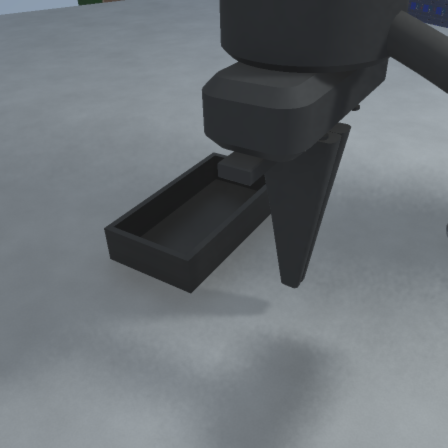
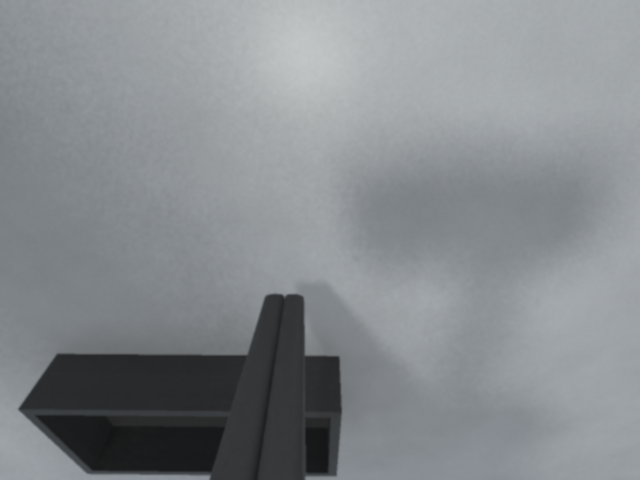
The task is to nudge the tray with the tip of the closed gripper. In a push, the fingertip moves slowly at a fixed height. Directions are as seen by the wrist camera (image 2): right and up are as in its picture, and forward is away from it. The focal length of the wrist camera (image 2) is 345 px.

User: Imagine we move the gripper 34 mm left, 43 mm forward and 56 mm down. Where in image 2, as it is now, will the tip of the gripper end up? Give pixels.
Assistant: (211, 420)

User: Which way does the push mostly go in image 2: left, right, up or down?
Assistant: down

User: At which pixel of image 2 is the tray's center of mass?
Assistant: (207, 410)

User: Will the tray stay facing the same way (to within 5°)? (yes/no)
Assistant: yes

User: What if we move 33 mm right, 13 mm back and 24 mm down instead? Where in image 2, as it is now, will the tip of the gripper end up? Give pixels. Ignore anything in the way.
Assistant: (414, 410)

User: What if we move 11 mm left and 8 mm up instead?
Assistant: (246, 274)

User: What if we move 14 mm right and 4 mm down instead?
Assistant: (336, 318)

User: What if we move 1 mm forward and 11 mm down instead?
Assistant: (285, 341)

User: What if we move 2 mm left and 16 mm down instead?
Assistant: (279, 360)

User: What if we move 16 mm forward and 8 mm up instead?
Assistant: (290, 270)

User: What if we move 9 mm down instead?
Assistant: (285, 334)
